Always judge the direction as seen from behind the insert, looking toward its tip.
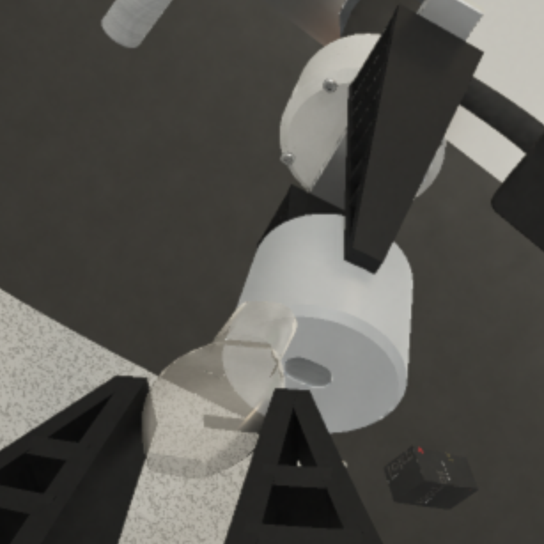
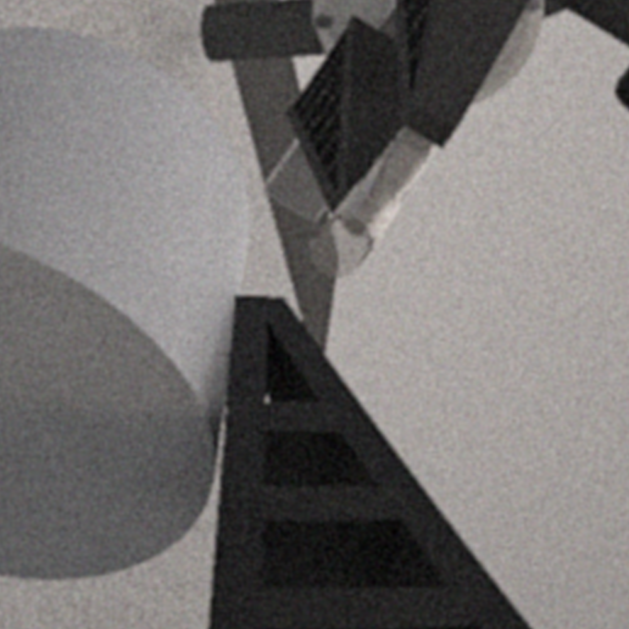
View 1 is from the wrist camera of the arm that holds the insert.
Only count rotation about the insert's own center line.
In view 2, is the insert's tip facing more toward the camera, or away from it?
toward

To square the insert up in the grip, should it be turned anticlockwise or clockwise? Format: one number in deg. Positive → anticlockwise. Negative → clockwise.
+1
